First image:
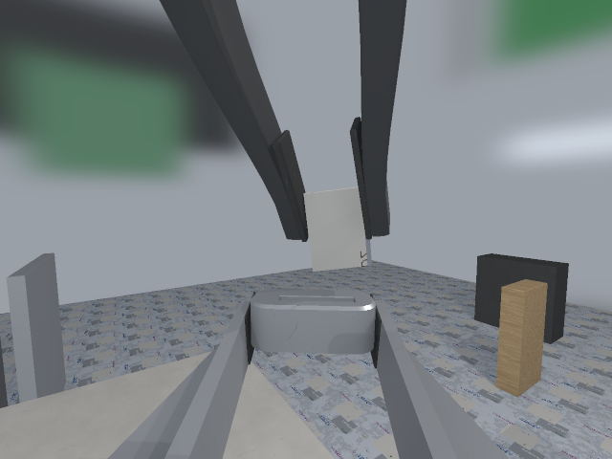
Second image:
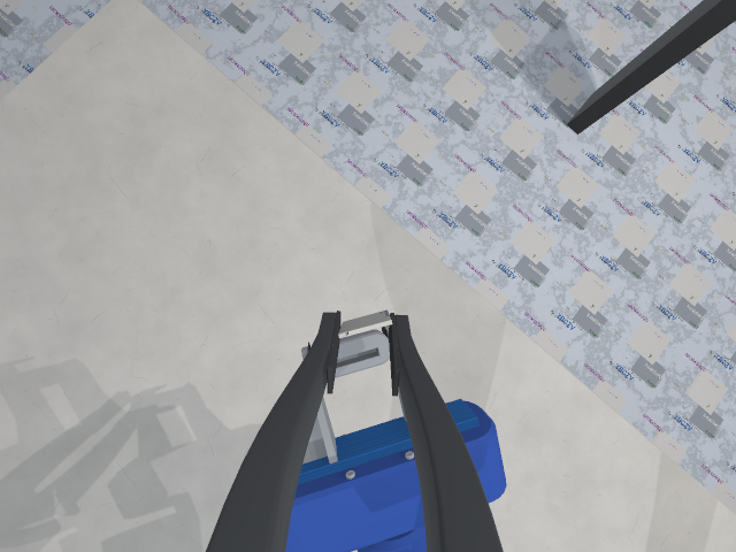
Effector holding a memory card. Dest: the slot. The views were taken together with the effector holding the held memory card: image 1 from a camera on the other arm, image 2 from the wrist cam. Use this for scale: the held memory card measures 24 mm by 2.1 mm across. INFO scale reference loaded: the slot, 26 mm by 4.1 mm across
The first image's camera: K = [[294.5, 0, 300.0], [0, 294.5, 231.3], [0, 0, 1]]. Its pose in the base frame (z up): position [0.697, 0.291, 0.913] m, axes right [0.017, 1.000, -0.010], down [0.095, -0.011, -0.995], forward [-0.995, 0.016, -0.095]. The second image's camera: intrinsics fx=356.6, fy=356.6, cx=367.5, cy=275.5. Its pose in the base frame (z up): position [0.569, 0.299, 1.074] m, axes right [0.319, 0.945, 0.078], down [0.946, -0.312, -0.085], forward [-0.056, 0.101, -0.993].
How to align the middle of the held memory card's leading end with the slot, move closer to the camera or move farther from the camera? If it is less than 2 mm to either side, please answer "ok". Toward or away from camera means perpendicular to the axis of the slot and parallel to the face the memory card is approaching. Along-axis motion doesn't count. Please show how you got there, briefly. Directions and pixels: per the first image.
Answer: Leading end at (342, 268), slot at (316, 298)
Gap along the axis ≈ 5.5 mm
Pushed straight in, it lands at (341, 281)
Its miss has a component of 18.2 px farther from the camera
Scale that way ≈ 0.88 px/mm
Offset = 18.2 / 0.88 = 20.7 mm
So: closer

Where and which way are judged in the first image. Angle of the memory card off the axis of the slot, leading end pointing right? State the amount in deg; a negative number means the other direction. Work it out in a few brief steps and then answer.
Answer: Leading end at (342, 268)
30 mm back along its center line: (334, 194)
If it were straight, that would be at (343, 194)
The difference has a component of 9.2 px left
At about 2.57 px/mm, that's 9.2 / 2.57 = 3.6 mm
Its rear end leans asin(3.6 / 30) = 7° that way, so its leading end points right
So: 7

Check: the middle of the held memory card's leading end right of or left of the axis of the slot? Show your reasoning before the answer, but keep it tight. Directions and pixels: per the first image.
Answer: Leading end at (342, 268), slot at (316, 298)
Gap along the axis ≈ 5.5 mm
Pushed straight in, it lands at (341, 281)
Its miss has a component of 24.5 px right
Scale that way ≈ 2.66 px/mm
Offset = 24.5 / 2.66 = 9.2 mm
So: right

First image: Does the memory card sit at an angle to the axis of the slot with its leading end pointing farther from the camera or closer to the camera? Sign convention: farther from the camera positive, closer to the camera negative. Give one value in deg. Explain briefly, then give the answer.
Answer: If it were straight, the memory card would be seen about 75° from end-on
It's seen about 71° from end-on
Its rear end leans 75 - 71 = 4° closer to the camera, so its leading end points farther from the camera
So: 4

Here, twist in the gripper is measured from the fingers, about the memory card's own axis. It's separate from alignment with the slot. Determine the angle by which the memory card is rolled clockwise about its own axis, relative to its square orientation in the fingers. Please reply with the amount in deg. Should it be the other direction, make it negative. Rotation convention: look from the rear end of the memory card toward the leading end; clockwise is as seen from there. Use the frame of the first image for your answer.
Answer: -17
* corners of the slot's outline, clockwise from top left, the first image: (279, 295), (353, 297), (355, 301), (278, 300)
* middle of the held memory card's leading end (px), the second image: (365, 317)
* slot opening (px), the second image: (355, 358)
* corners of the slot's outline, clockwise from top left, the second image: (330, 361), (377, 347), (379, 355), (332, 369)
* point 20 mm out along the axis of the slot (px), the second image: (358, 366)
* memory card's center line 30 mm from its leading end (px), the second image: (365, 328)
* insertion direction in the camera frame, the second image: [-0.11, 0.04, 0.99]
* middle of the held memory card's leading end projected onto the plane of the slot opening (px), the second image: (364, 316)
